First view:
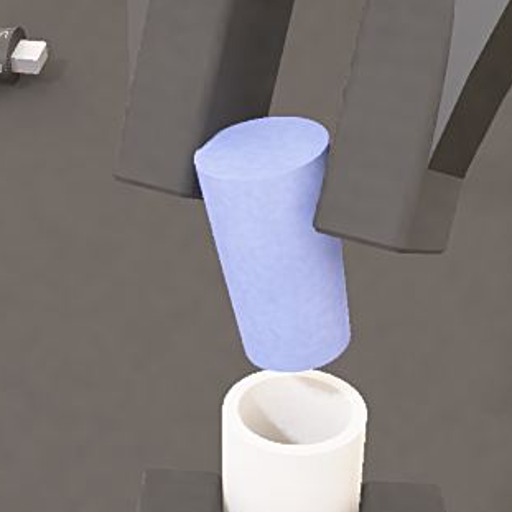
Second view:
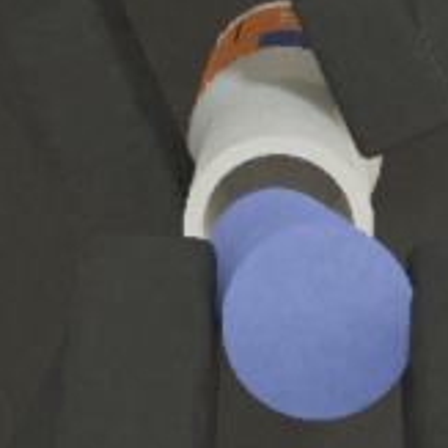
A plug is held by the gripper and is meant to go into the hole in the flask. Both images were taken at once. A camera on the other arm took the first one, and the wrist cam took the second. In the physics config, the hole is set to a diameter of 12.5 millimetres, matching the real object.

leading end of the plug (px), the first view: [297, 339]
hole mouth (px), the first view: [294, 409]
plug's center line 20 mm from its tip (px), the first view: [265, 171]
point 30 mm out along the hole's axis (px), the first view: [305, 156]
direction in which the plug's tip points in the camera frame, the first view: [0.19, 0.83, 0.52]
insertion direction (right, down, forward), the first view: [0.01, 0.86, 0.50]
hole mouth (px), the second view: [278, 228]
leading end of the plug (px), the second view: [276, 260]
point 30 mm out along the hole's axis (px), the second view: [268, 353]
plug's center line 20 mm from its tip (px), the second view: [313, 313]
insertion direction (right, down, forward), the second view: [0.08, -0.10, 0.99]
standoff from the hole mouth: 9.0 mm
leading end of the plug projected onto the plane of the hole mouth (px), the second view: [278, 228]
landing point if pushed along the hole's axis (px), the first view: [294, 408]
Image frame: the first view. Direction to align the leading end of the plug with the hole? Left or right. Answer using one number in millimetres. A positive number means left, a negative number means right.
0.0
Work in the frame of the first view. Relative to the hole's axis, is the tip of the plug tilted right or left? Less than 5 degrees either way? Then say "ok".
right
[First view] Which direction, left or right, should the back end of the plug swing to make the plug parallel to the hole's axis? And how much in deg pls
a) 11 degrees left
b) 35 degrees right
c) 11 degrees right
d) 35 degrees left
c
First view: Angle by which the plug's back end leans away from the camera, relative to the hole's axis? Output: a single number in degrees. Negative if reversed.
-3
